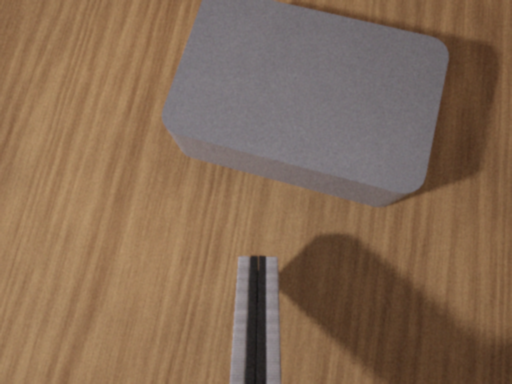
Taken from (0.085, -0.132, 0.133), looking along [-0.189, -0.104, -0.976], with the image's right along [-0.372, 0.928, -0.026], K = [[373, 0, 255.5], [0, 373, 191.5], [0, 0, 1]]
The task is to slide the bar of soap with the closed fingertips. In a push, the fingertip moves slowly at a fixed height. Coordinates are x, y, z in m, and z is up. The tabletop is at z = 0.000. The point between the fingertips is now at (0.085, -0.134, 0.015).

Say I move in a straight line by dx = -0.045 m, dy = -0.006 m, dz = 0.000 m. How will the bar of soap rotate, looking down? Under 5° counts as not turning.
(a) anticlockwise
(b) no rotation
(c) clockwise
b
